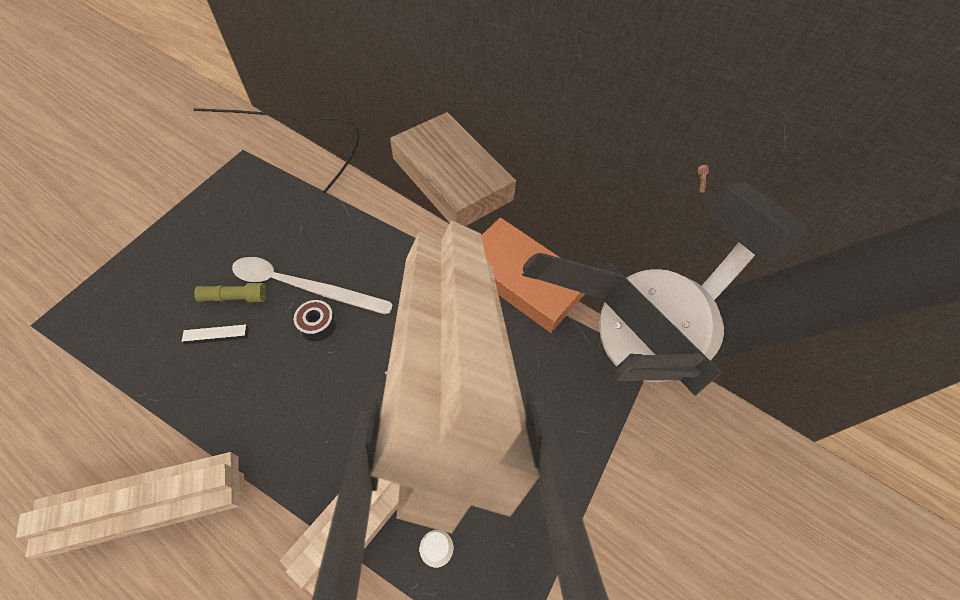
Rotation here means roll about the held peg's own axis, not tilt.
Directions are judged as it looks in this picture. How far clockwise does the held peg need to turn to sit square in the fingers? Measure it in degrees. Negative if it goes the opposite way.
-27
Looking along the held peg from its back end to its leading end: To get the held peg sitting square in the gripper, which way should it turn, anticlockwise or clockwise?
anticlockwise
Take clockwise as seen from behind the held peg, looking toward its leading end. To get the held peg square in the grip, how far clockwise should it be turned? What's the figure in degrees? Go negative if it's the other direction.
-27
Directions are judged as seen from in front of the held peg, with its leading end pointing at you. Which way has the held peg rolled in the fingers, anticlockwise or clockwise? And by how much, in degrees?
27 degrees anticlockwise
